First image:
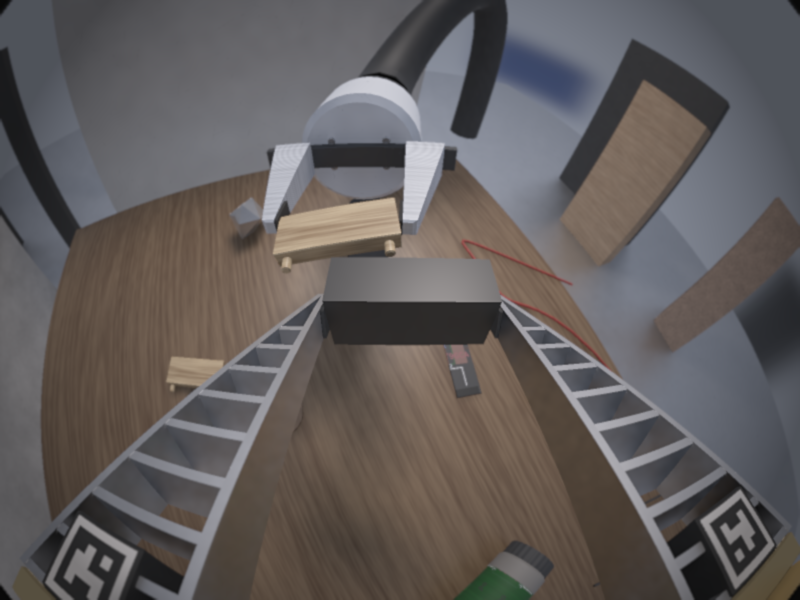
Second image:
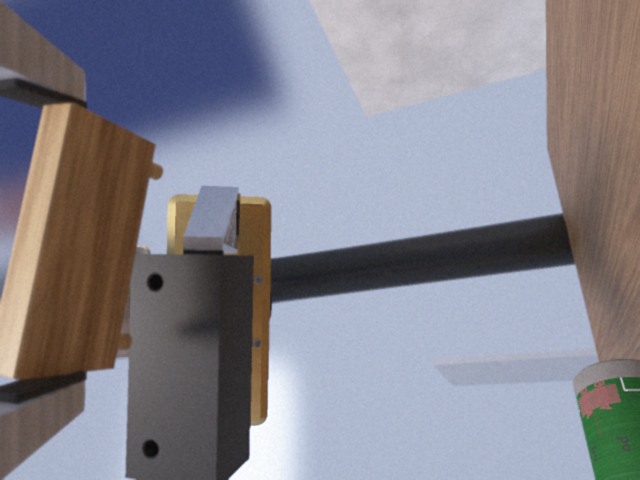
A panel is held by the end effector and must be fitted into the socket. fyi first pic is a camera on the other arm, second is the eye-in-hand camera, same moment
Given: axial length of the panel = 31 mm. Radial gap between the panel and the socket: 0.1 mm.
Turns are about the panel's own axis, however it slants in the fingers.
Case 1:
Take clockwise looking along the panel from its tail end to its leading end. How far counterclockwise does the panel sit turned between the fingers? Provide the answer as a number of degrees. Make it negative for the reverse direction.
-5

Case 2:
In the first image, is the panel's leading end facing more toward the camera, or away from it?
Toward

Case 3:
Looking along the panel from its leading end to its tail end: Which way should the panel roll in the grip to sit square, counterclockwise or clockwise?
Clockwise
